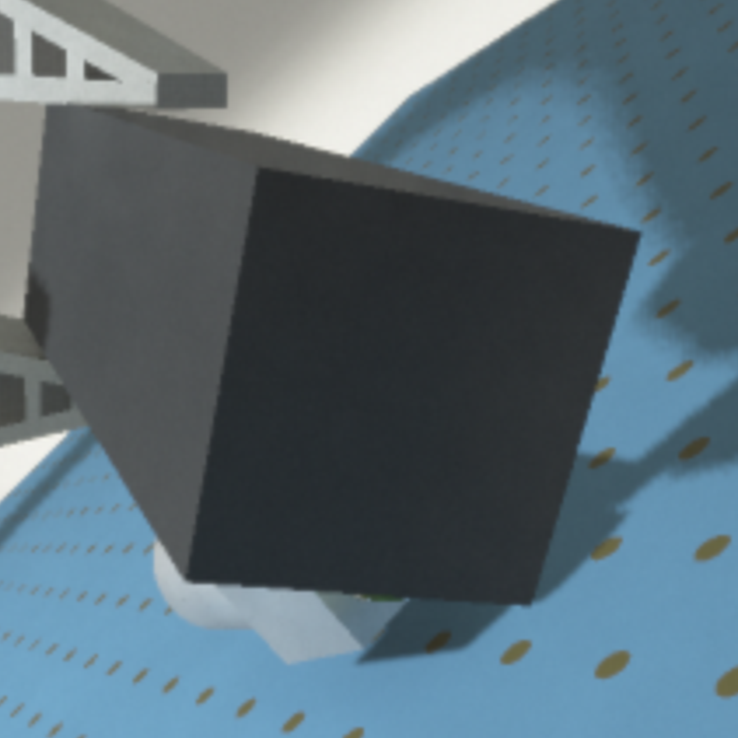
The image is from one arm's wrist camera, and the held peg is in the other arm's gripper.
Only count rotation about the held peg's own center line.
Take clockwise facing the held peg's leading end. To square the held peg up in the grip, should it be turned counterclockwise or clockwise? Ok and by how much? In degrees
counterclockwise, 8°
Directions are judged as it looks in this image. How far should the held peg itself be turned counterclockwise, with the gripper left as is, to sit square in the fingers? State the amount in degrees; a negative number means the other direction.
8
